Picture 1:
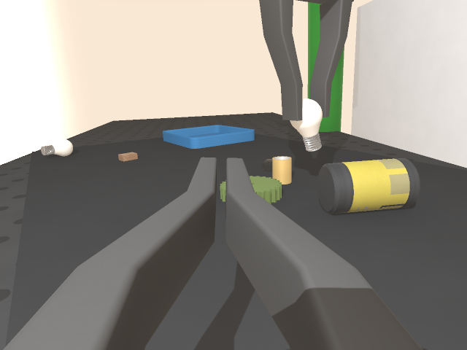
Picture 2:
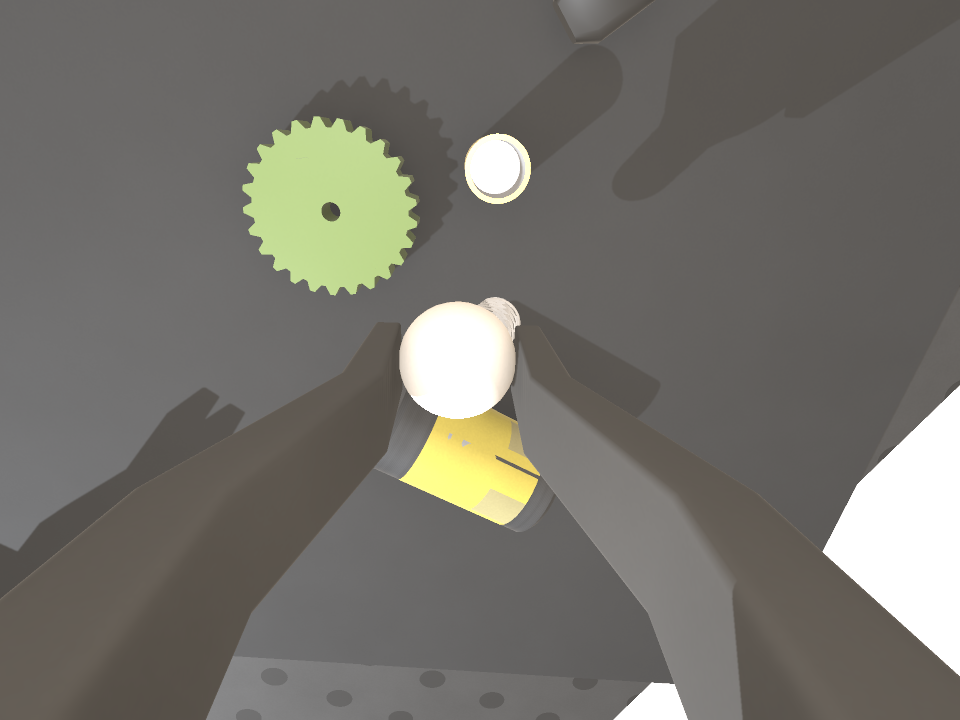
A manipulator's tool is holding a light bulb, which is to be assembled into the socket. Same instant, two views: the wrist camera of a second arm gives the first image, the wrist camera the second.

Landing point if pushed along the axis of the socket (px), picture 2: [494, 305]
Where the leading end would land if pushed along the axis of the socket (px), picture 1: [313, 164]
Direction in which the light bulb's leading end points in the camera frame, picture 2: [0.33, -0.37, 0.87]

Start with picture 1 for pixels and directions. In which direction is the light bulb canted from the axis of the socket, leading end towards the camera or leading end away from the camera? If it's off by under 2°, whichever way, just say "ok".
Away

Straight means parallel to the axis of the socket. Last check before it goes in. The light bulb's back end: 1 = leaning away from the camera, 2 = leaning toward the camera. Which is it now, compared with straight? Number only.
2

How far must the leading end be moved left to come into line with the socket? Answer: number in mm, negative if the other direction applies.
+28

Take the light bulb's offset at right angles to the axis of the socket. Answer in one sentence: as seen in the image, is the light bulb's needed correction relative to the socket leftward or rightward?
Its needed correction is leftward.

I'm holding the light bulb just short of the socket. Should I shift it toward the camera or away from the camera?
I should shift it away from the camera.

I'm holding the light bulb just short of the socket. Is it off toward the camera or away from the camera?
It's off toward the camera.
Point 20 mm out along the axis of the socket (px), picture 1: [281, 137]
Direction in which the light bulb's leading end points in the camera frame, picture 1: [0.33, 0.83, 0.46]
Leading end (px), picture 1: [313, 147]
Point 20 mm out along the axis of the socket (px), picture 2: [503, 173]
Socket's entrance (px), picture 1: [281, 158]
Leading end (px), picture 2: [497, 320]
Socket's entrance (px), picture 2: [497, 169]

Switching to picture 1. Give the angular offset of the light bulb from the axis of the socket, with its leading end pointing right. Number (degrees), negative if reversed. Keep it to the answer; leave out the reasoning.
+14
